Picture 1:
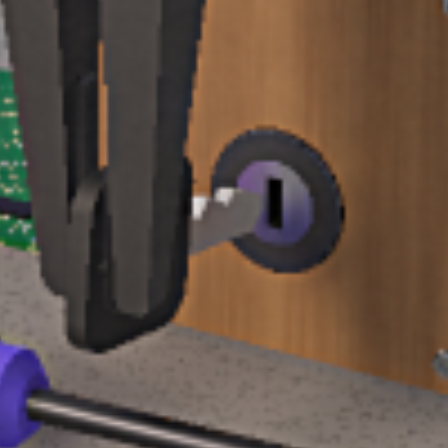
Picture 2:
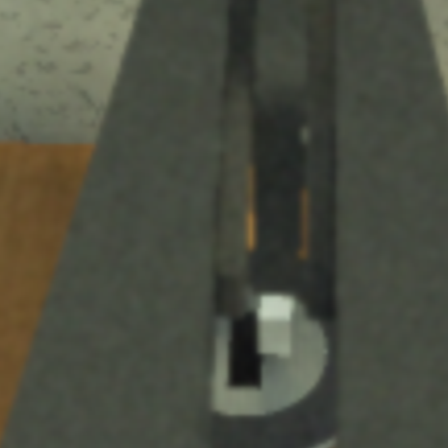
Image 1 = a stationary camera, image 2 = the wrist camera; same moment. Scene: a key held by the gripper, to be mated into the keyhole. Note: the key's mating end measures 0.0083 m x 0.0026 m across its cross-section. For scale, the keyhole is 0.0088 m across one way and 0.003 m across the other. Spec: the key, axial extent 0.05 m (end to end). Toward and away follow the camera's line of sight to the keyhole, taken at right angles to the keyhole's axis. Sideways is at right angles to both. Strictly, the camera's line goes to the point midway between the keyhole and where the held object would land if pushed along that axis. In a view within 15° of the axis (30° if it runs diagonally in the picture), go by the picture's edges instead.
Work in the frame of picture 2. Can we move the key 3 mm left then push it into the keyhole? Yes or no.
No. Swing the key's rear end 6.9° to the far side, pivoting on its tip. Then make that move, and push it straight in.

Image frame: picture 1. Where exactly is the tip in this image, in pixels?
(255, 200)

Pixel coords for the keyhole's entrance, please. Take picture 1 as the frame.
(273, 202)

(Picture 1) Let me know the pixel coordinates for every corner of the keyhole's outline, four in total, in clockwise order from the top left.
(266, 175), (282, 179), (281, 230), (265, 226)

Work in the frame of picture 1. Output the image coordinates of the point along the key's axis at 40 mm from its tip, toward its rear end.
(115, 255)

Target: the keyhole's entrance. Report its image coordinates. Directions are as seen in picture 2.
(245, 348)

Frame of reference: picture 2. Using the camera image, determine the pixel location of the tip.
(275, 341)

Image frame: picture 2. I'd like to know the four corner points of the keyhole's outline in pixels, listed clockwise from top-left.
(230, 309), (264, 310), (261, 389), (226, 388)

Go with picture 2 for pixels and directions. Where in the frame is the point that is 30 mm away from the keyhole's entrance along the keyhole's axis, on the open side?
(239, 94)

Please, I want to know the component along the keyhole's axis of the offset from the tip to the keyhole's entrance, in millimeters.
1 mm

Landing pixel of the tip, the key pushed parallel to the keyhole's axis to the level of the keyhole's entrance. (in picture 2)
(275, 352)

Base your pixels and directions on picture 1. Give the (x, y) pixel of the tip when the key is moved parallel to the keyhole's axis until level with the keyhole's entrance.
(259, 198)

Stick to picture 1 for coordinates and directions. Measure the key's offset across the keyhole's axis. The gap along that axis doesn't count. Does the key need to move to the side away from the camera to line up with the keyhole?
No

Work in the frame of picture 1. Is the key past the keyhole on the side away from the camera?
Yes
